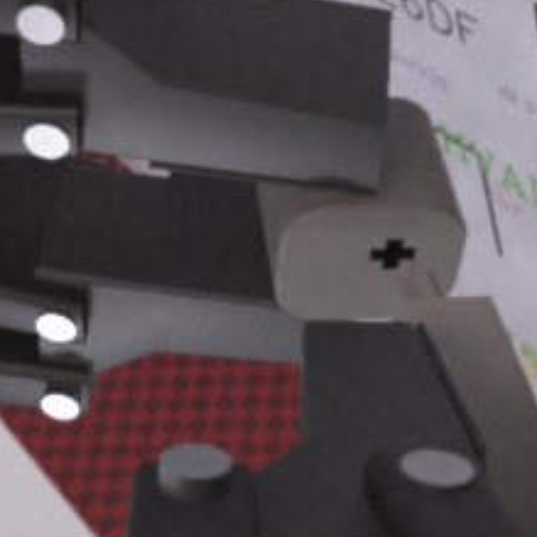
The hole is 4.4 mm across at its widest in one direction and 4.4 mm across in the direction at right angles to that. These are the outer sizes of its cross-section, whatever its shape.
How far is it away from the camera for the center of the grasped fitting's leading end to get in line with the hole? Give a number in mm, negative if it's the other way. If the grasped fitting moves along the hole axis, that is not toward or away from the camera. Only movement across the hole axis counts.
+5.3

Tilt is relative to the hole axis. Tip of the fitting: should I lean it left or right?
Right.

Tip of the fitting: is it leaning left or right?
Left.

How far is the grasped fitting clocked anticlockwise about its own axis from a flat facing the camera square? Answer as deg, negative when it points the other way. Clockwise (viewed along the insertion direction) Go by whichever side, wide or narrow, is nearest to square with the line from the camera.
-27

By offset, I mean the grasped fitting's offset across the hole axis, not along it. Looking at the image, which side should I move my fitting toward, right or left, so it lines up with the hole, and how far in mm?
Left, 1.2 mm

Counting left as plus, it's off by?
-1.2 mm

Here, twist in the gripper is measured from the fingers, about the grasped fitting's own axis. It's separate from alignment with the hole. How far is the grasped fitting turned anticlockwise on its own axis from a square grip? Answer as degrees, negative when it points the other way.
-6

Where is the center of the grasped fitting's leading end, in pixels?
(411, 275)

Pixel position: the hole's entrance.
(392, 254)

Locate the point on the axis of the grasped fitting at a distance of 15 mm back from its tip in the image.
(462, 407)

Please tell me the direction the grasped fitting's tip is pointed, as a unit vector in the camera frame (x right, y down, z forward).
[-0.12, -0.63, 0.77]

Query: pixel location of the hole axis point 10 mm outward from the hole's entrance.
(413, 332)

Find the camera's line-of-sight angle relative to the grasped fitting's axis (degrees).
53

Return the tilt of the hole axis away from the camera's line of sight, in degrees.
51

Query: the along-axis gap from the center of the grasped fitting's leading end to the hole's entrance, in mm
7.4

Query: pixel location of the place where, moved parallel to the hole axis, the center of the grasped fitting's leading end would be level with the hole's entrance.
(395, 218)
